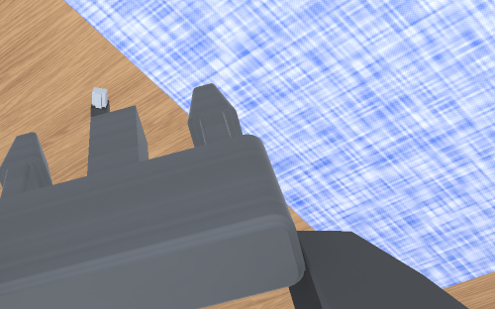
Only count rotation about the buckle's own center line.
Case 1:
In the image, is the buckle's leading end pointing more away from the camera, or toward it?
Away
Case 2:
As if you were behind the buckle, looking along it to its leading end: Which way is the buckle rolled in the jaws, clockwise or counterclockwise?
Counterclockwise
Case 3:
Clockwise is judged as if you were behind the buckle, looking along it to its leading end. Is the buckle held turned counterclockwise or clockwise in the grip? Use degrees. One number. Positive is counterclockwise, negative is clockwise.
17
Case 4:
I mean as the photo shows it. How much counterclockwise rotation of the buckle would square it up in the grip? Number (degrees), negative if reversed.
-17
